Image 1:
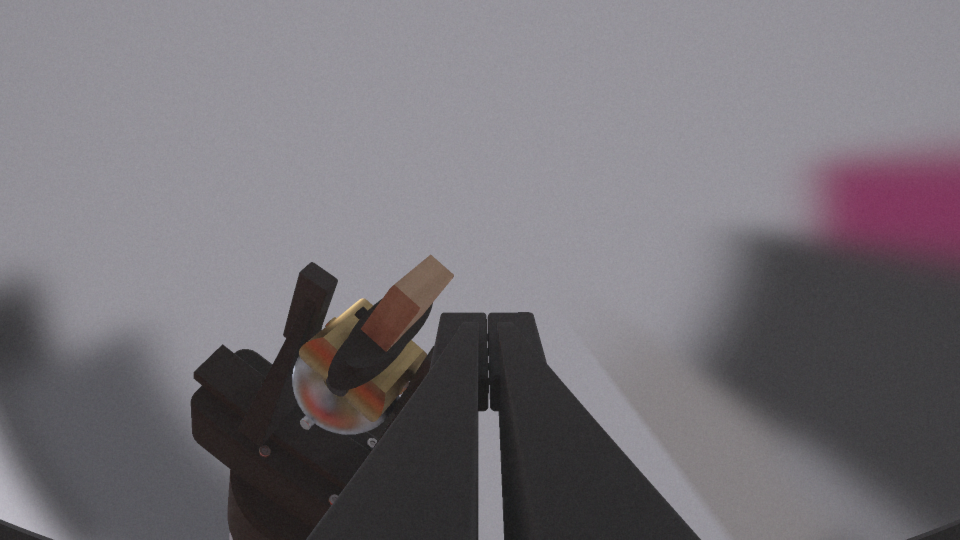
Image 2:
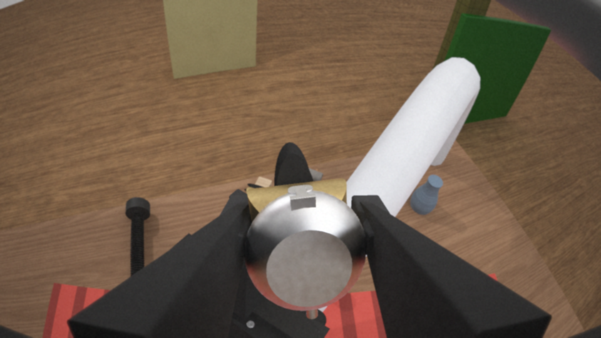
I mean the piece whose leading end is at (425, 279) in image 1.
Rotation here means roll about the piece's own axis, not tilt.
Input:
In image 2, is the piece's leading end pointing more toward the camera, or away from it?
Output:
away
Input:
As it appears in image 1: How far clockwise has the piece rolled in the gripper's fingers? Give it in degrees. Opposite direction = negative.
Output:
4
